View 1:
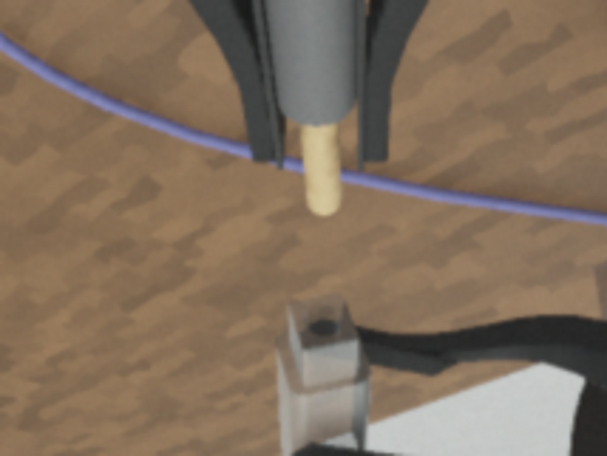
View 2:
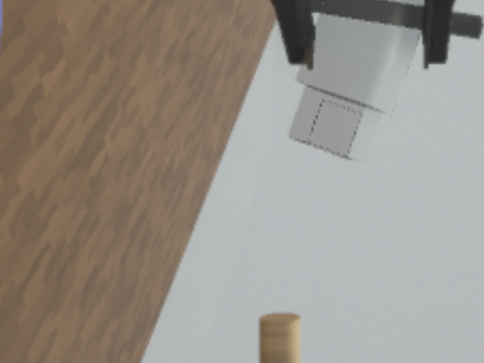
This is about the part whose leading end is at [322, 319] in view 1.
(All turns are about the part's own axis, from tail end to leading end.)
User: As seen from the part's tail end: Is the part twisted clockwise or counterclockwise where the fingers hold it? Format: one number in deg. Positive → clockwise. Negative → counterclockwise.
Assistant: +16
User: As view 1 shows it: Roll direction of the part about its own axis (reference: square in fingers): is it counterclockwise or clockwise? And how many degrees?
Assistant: Counterclockwise, 16 degrees
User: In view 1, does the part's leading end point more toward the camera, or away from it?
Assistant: Toward
